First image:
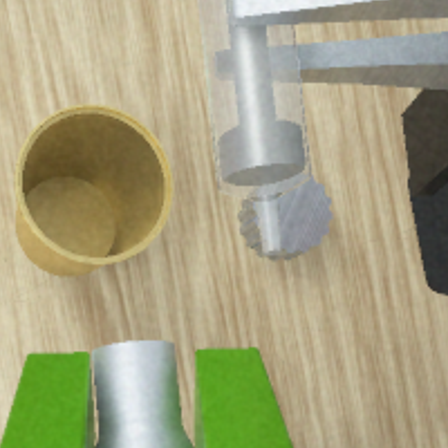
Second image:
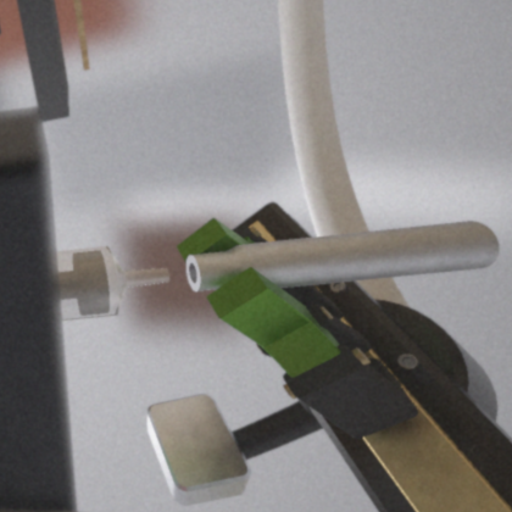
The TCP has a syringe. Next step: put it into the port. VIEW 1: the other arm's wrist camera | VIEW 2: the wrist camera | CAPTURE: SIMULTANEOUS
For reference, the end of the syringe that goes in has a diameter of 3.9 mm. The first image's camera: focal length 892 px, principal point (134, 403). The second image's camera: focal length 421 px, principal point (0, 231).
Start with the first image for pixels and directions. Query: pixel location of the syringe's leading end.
(272, 252)
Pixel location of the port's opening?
(133, 348)
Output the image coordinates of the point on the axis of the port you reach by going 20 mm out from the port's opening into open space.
(119, 205)
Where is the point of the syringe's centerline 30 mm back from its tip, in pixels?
(253, 83)
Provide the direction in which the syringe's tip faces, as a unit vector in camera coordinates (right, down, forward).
[0.09, 0.99, -0.10]
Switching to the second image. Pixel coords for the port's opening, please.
(193, 273)
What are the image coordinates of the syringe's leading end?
(167, 274)
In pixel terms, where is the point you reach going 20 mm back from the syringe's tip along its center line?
(78, 284)
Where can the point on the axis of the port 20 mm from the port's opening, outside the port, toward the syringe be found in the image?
(127, 279)
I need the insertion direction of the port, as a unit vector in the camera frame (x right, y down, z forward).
[0.99, -0.11, -0.08]
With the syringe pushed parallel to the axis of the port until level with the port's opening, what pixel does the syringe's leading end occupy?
(253, 266)
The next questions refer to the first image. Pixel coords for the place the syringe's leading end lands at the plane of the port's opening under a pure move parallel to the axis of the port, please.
(284, 362)
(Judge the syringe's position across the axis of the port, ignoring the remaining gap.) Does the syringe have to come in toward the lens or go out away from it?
in
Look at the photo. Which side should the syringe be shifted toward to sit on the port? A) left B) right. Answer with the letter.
A
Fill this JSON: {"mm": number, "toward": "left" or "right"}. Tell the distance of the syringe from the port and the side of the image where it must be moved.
{"mm": 22.2, "toward": "left"}
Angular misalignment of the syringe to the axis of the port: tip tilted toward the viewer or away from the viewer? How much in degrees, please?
0 deg
